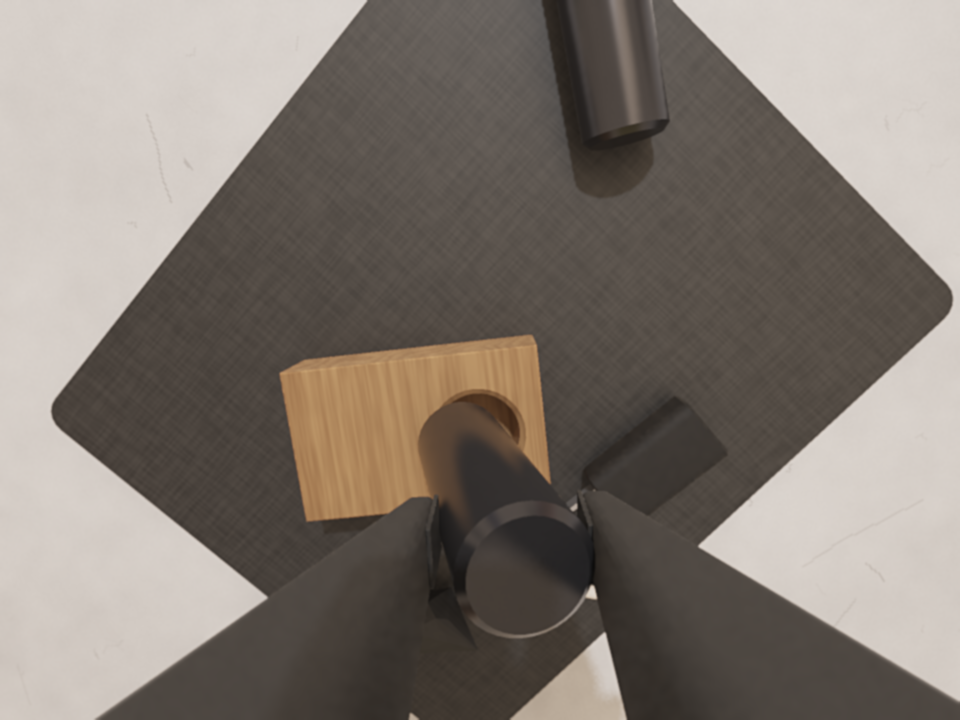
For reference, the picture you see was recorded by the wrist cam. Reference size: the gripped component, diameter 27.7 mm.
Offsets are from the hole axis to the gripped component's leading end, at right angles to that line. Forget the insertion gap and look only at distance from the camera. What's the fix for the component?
Move it toward the camera.
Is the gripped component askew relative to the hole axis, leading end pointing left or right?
Left
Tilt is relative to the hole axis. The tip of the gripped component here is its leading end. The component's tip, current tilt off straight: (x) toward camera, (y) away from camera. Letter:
y
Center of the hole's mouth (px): [478, 435]
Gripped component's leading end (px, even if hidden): [459, 441]
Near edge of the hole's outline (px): [484, 395]
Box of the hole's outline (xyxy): [437, 394, 520, 474]
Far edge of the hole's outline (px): [472, 474]
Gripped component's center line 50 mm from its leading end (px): [491, 503]
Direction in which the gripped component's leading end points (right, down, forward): [-0.19, -0.16, 0.97]
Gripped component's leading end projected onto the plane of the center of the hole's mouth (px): [460, 436]
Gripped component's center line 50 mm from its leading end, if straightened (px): [446, 508]
